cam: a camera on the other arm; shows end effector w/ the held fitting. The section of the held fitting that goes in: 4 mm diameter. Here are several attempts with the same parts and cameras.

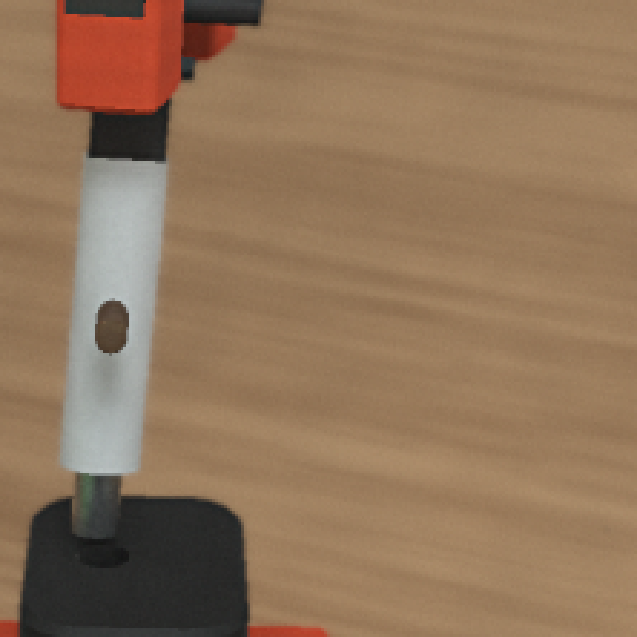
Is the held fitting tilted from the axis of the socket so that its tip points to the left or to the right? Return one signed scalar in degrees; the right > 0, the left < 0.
-4
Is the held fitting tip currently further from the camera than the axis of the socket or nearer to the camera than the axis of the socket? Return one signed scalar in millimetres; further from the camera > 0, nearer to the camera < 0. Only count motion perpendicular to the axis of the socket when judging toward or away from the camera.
3
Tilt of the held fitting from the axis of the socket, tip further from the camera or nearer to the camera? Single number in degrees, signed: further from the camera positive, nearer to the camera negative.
-10
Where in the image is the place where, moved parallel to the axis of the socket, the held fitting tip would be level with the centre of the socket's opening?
[93, 539]
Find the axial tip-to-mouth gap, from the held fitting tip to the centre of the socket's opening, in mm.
1 mm

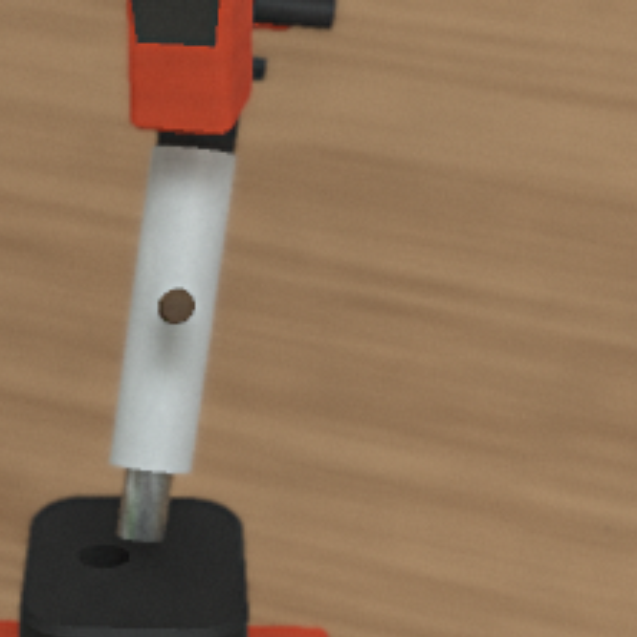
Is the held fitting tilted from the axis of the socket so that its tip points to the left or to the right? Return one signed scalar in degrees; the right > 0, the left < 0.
-6
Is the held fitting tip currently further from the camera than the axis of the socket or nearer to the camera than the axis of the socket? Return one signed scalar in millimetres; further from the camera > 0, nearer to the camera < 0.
-1
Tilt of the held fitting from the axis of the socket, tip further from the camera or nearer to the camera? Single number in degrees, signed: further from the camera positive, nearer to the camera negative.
-20
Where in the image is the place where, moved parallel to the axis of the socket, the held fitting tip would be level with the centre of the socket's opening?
[139, 562]
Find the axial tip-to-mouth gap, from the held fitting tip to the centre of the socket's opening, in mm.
2 mm

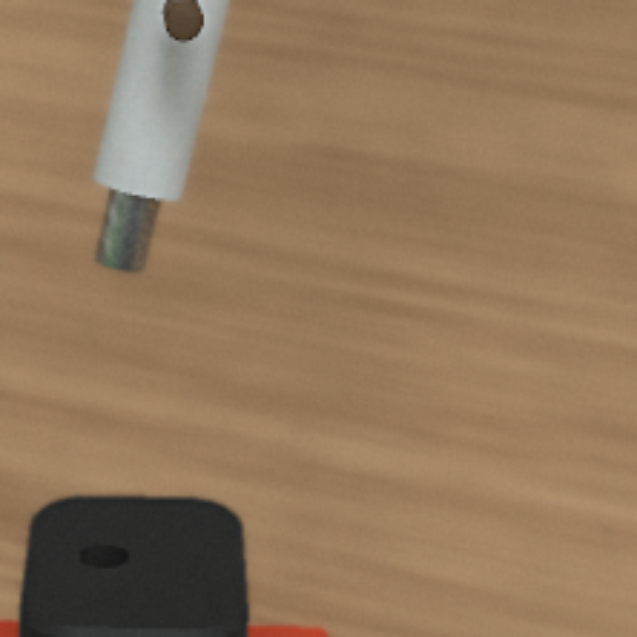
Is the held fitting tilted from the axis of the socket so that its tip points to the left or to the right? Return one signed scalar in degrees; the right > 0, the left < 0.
-12
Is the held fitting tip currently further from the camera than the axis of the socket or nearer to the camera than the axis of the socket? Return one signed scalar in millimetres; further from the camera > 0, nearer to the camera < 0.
-3
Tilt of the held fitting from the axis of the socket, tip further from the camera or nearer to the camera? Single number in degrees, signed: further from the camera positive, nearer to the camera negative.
-8
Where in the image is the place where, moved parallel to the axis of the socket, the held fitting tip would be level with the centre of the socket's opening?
[110, 571]
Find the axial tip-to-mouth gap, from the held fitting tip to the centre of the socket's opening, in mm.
26 mm

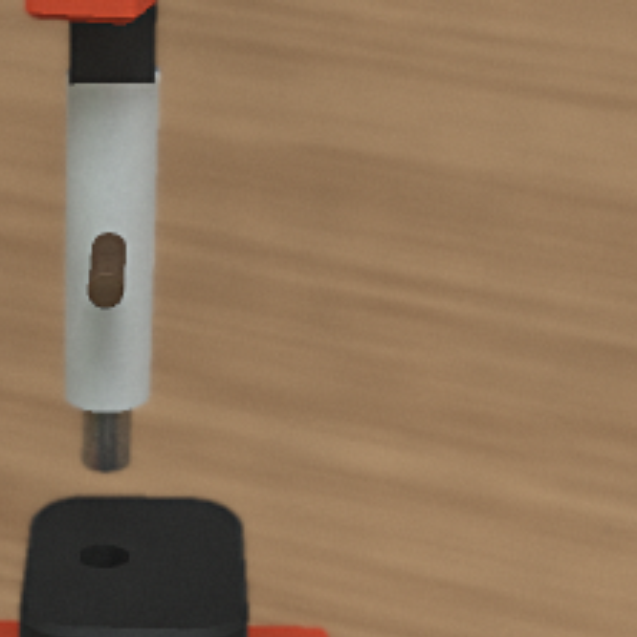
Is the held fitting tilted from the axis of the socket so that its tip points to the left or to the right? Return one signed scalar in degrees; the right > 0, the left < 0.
0
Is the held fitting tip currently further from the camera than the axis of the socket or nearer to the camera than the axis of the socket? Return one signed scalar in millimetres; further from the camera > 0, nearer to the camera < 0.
-2
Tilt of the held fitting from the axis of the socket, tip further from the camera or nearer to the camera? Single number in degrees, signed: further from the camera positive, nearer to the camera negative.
1
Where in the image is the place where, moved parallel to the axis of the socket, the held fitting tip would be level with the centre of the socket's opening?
[103, 567]
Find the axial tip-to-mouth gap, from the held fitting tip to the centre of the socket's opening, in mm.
9 mm

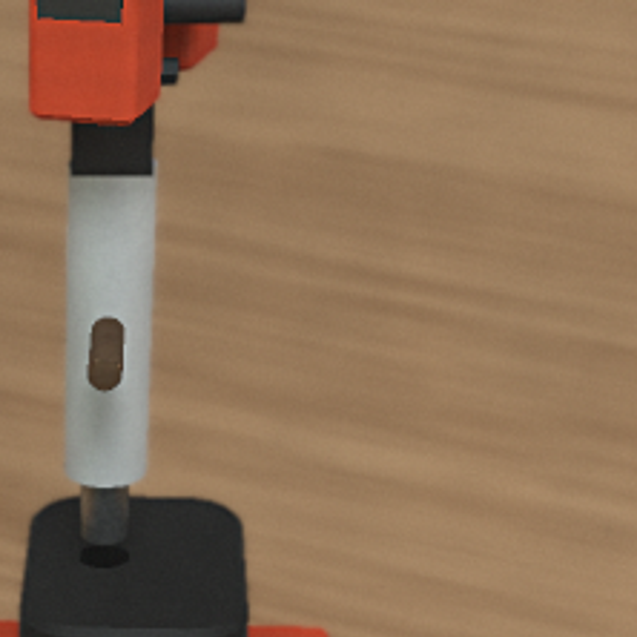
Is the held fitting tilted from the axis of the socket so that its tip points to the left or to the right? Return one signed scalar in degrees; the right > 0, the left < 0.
0
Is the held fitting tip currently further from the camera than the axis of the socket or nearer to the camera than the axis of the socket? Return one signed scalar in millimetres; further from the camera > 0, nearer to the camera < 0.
0
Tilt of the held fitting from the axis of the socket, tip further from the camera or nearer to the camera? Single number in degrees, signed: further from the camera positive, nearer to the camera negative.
0
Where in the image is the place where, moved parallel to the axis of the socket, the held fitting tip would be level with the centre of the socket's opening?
[103, 556]
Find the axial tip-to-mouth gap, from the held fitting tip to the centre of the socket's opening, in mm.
2 mm

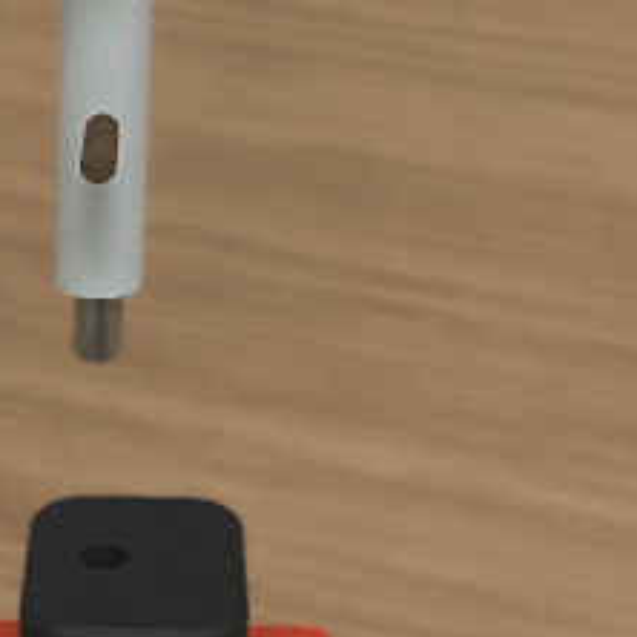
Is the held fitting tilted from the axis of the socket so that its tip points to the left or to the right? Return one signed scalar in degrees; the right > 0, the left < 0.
0
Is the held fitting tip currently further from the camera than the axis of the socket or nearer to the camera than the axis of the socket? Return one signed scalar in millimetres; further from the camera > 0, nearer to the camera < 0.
3
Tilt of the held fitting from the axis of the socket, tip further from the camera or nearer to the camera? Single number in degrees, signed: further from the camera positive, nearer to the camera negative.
1
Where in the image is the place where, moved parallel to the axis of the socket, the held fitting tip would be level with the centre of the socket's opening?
[92, 540]
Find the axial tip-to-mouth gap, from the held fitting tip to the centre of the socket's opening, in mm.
17 mm
